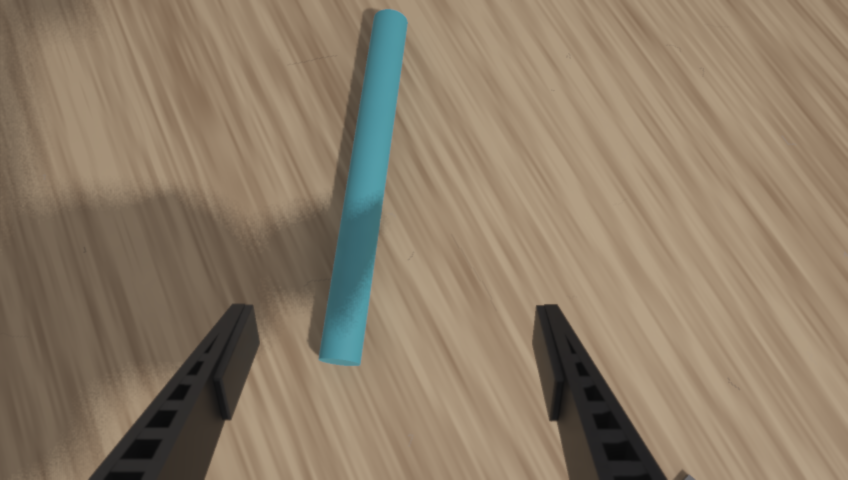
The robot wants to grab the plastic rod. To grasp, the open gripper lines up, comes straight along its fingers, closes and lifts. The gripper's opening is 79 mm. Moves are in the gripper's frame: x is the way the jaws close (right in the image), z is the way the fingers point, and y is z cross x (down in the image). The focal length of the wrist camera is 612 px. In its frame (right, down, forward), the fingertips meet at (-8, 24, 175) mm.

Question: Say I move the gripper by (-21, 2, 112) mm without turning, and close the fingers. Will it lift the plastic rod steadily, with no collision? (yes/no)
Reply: no
